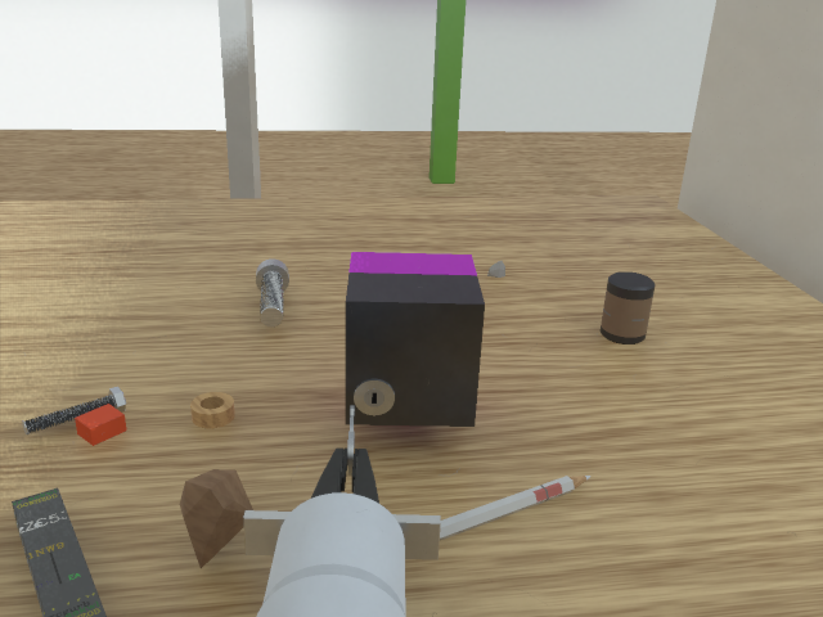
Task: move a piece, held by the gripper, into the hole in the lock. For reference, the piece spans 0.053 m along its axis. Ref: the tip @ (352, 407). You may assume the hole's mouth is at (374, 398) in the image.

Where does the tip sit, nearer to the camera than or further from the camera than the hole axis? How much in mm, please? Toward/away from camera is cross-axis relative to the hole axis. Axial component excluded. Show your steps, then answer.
Tip at (352, 407), hole at (374, 398)
Gap along the axis ≈ 9.5 mm
Pushed straight in, it lands at (352, 399)
Its miss has a component of 2.0 px further from the camera
Scale that way ≈ 1.38 px/mm
Offset = 2.0 / 1.38 = 1.4 mm
So: Further, 1.4 mm
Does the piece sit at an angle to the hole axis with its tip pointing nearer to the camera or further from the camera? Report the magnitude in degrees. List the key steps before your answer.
Tip at (352, 407)
50 mm back along its center line: (350, 462)
If it were straight, that would be at (348, 455)
The difference has a component of 6.8 px further from the camera
At about 1.49 px/mm, that's 6.8 / 1.49 = 4.6 mm
Its tail end leans asin(4.6 / 50) = 5° that way, so its tip points nearer to the camera
So: Nearer, 5°
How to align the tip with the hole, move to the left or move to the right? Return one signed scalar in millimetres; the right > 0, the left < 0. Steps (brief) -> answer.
Tip at (352, 407), hole at (374, 398)
Gap along the axis ≈ 9.5 mm
Pushed straight in, it lands at (352, 399)
Its miss has a component of 21.2 px to the left
Scale that way ≈ 1.61 px/mm
Offset = 21.2 / 1.61 = 13.2 mm
So: +13.2
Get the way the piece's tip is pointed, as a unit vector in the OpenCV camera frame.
[-0.05, -0.50, 0.86]
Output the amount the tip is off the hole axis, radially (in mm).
13.3 mm
